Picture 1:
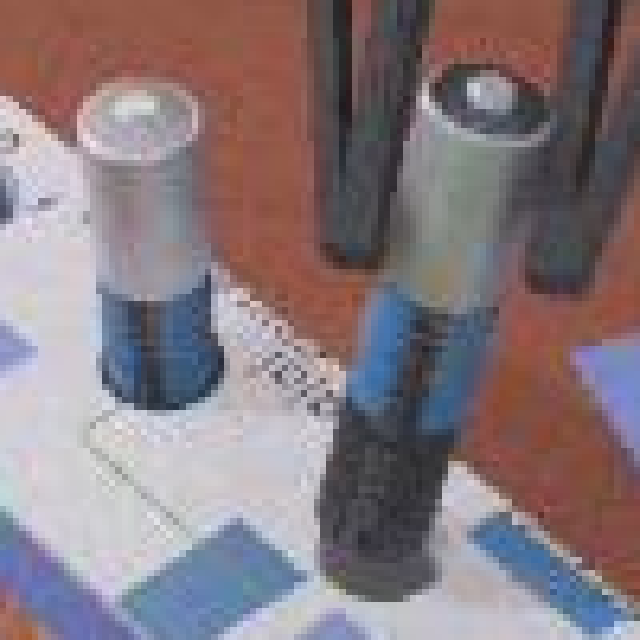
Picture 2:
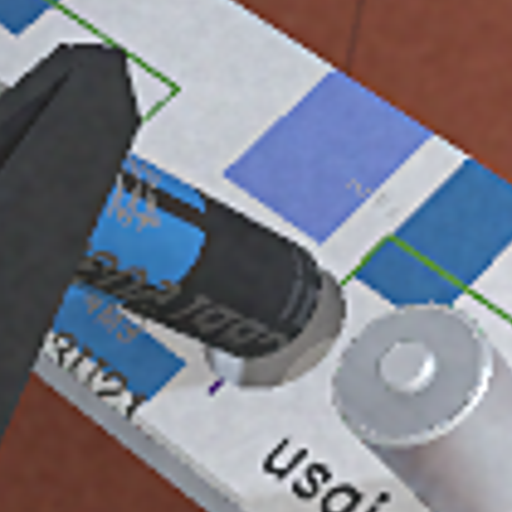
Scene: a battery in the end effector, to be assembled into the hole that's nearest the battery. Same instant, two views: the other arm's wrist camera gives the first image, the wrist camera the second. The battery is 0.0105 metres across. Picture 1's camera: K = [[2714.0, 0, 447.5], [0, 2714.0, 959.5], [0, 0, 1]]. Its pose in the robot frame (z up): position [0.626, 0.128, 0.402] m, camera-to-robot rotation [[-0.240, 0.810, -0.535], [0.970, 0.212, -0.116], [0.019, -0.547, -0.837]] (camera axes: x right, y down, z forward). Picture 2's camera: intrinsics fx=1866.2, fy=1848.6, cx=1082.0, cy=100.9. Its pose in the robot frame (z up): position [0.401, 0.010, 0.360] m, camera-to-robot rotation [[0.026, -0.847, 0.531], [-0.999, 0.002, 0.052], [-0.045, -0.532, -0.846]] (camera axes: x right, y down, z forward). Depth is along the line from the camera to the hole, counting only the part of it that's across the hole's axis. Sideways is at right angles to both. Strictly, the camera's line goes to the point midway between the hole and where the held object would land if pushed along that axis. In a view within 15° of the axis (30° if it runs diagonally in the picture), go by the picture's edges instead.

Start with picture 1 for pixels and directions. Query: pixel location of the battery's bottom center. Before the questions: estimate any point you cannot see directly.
(371, 522)
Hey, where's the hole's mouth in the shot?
(382, 550)
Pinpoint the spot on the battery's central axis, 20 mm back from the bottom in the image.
(421, 345)
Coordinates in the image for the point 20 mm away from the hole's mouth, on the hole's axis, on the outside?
(382, 389)
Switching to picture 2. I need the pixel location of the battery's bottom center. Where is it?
(267, 300)
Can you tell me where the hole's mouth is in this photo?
(274, 323)
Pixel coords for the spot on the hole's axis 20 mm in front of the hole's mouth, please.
(166, 211)
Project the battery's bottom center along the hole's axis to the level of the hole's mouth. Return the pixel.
(285, 319)
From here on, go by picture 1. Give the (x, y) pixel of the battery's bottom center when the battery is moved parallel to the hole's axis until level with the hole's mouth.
(371, 551)
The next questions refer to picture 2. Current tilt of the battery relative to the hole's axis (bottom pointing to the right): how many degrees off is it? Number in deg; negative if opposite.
13
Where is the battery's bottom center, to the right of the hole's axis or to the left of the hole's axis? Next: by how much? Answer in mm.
0.9 mm right
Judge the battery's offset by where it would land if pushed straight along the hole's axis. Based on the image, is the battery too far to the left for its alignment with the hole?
No
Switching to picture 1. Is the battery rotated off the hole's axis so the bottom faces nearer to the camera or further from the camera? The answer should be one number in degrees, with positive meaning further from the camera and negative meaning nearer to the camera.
-5
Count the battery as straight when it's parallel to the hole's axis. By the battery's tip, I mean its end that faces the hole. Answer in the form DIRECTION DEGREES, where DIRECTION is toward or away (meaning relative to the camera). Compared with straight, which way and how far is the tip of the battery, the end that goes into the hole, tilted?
toward 5
